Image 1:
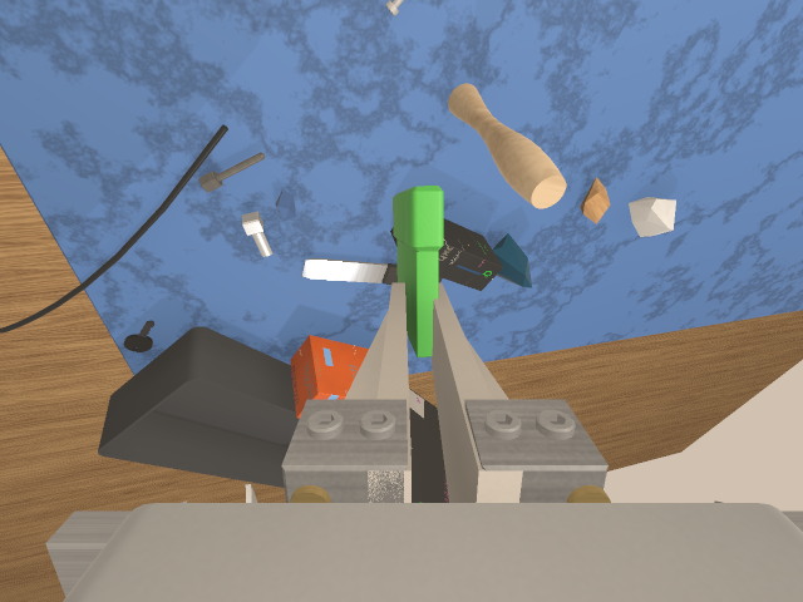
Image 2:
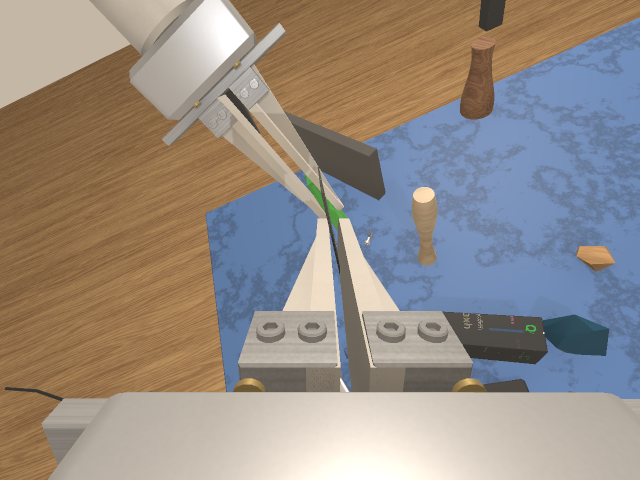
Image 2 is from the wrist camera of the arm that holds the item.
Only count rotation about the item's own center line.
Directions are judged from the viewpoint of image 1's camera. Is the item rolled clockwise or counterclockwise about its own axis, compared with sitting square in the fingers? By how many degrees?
clockwise, 13°

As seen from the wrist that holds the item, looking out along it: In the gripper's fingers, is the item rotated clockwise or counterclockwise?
counterclockwise

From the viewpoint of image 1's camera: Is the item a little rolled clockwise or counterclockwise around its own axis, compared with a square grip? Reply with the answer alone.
clockwise
